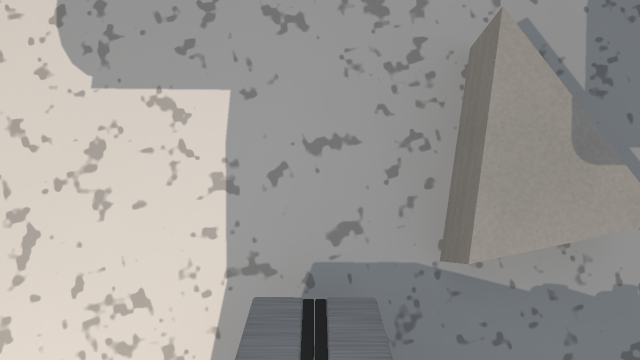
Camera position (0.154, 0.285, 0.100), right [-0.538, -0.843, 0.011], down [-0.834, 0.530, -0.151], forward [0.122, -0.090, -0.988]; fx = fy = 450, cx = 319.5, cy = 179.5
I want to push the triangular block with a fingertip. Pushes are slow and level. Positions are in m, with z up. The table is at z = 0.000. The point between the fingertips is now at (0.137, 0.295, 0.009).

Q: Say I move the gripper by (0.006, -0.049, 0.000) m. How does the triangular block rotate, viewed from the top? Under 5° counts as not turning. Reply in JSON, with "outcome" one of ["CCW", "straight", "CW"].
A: {"outcome": "CCW"}
